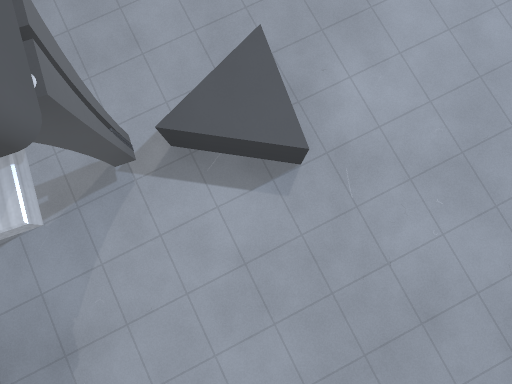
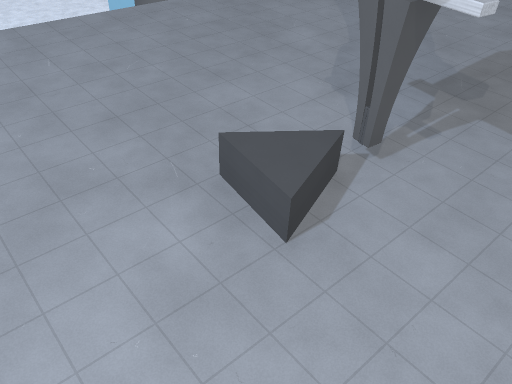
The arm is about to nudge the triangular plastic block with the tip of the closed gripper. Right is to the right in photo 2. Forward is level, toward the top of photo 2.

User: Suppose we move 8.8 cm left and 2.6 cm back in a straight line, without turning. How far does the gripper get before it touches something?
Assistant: About 1.8 cm
